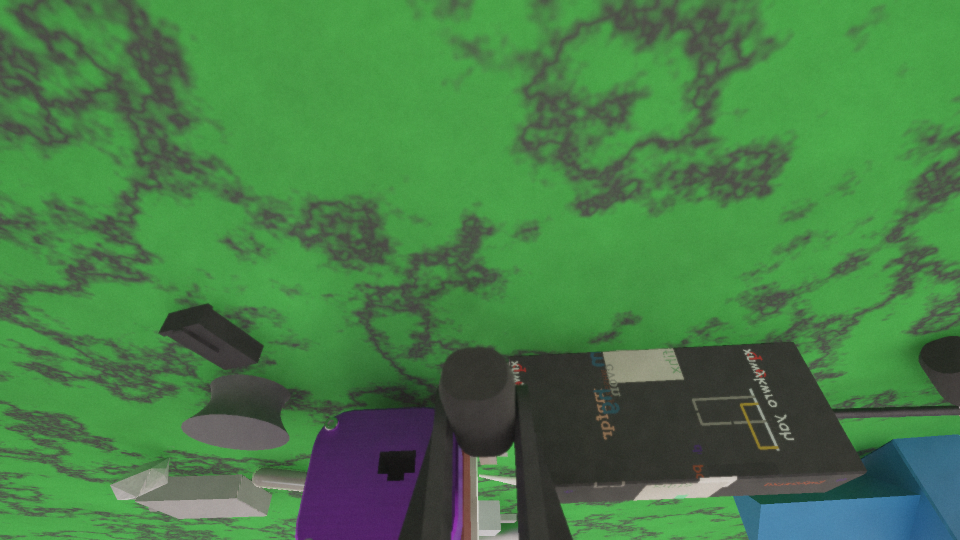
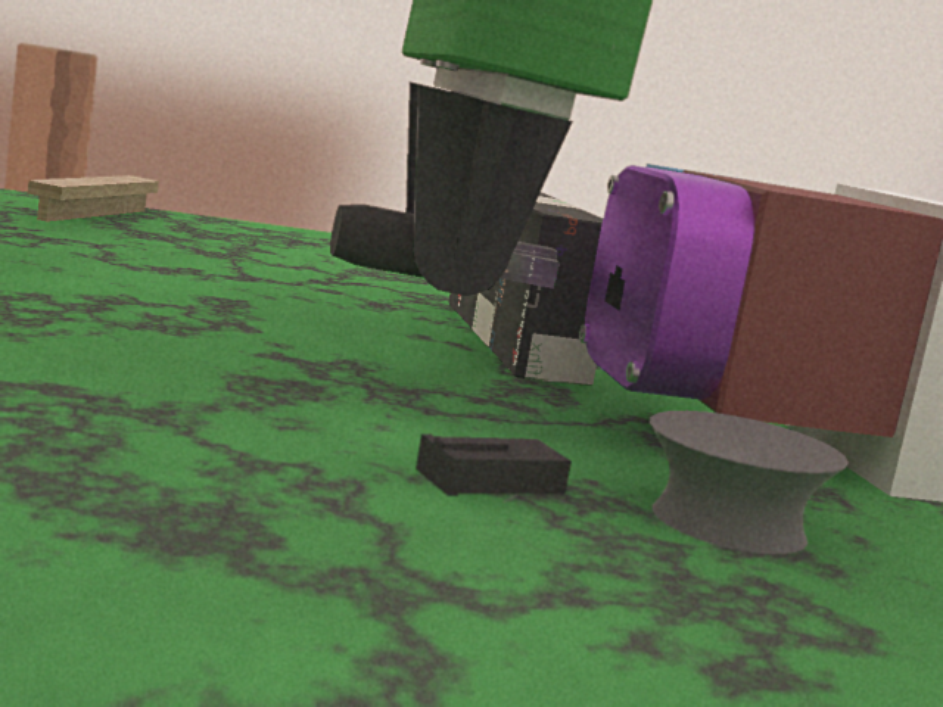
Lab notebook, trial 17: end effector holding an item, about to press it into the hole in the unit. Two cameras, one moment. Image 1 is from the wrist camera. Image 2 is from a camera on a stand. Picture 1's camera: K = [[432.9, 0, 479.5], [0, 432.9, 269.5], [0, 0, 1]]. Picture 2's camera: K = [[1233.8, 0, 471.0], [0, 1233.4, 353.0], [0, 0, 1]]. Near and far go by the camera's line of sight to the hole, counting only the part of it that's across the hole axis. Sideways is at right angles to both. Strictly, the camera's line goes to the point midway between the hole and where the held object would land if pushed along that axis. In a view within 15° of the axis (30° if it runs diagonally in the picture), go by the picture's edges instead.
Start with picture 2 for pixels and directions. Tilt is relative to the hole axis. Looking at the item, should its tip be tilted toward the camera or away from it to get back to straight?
toward
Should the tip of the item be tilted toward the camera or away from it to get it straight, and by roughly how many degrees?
Toward the camera, 2°
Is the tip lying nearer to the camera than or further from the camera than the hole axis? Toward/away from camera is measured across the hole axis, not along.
further
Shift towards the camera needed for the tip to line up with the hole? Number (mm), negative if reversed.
29.9
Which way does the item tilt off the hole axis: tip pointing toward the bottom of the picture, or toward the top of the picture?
down
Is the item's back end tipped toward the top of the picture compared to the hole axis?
yes
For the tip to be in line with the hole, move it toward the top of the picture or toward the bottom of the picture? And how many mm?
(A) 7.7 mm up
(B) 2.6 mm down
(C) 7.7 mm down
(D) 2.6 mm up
B
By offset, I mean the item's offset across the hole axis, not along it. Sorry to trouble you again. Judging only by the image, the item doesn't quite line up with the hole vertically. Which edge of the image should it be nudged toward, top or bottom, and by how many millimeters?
Bottom, 2.6 mm
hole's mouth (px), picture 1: (397, 462)
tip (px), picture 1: (488, 445)
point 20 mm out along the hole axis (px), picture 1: (384, 440)
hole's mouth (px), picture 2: (614, 291)
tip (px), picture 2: (550, 271)
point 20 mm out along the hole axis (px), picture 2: (530, 279)
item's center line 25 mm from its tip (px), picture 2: (454, 252)
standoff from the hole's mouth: 7.5 mm
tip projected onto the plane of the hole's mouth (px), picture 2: (579, 275)
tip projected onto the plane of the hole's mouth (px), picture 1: (489, 453)
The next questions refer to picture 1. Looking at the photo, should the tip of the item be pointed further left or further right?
It should be pointed further left.
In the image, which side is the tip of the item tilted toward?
Right
